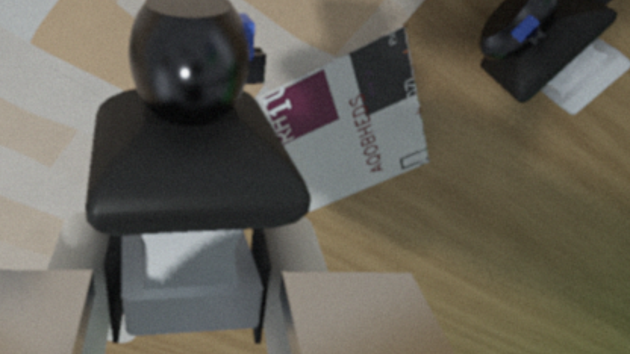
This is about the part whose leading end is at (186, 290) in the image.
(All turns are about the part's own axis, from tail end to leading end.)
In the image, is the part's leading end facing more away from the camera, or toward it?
Away

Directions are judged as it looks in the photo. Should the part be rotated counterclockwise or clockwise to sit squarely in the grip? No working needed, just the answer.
Clockwise

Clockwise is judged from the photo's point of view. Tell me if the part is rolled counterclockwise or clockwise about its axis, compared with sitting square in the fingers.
Counterclockwise
